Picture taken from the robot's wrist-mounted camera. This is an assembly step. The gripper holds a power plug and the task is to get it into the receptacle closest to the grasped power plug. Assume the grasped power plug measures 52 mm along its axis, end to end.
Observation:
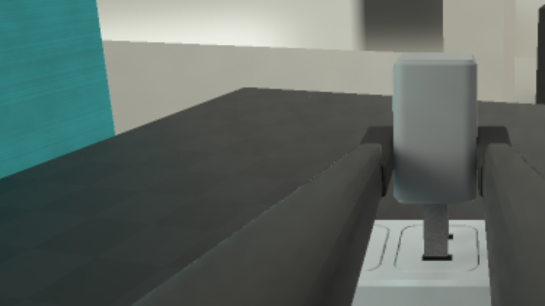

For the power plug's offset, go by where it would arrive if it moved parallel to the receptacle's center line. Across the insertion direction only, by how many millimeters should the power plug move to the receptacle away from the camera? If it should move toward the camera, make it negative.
+5.7 mm
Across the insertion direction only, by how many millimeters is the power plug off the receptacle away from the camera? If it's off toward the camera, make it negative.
-5.7 mm
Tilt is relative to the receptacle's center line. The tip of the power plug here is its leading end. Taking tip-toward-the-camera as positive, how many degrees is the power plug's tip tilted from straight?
4 degrees
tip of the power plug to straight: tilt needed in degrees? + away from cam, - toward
+4°
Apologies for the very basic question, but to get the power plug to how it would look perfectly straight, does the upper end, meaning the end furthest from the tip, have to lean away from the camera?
No
